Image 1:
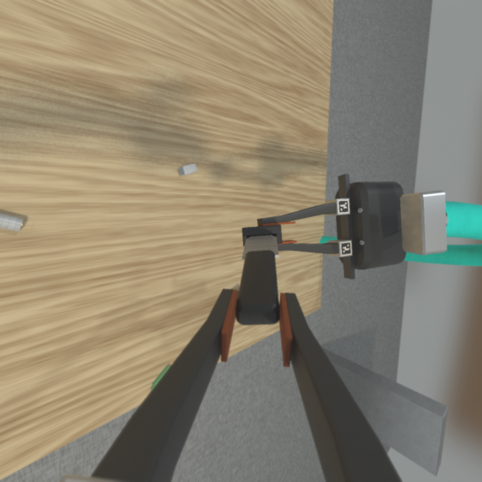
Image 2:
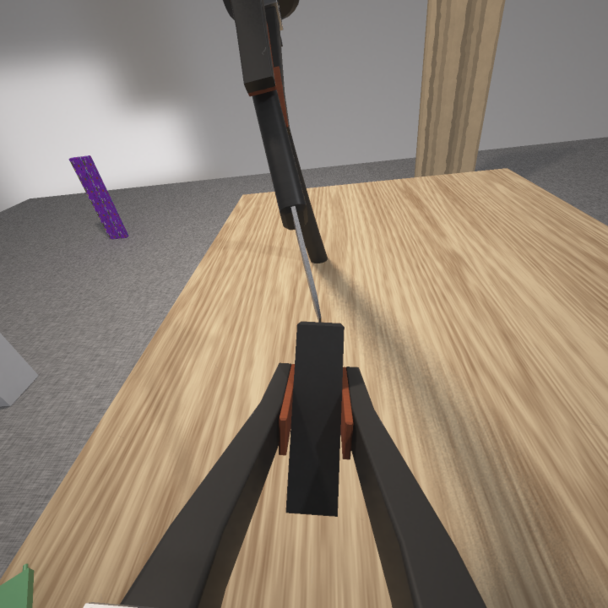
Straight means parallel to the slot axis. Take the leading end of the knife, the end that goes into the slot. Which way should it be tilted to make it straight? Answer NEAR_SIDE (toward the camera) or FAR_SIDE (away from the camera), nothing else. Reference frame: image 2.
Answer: FAR_SIDE
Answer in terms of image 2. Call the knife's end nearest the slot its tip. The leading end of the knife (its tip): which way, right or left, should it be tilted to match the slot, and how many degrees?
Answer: Left, 17°
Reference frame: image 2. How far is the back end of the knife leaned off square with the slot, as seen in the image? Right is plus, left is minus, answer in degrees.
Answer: -17°
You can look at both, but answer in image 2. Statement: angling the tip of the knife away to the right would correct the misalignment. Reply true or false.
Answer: false
